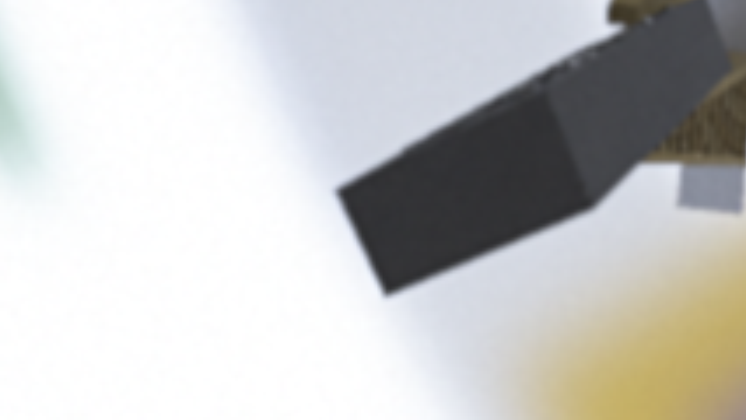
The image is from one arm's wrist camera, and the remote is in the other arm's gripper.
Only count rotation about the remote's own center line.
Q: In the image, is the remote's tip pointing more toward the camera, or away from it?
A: Toward

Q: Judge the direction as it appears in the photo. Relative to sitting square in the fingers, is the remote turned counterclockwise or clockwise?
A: Counterclockwise

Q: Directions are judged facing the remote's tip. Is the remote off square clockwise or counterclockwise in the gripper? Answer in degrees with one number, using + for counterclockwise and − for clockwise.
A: +28

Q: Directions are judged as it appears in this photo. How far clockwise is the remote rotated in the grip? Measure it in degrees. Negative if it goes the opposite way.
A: -28
